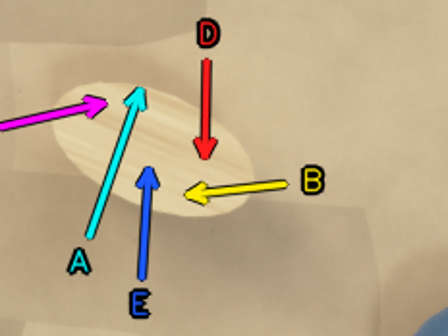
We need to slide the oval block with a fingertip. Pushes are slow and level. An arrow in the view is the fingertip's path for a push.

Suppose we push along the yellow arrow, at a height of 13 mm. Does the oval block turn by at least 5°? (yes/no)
yes
